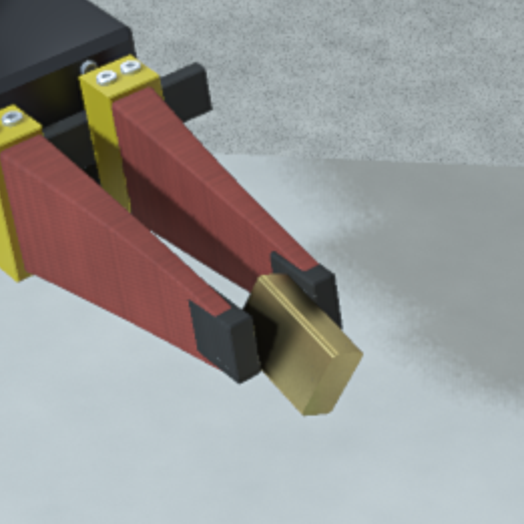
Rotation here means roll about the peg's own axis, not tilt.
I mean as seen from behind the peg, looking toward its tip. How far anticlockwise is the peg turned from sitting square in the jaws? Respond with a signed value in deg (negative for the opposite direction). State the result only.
+30

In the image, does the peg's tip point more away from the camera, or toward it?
Toward
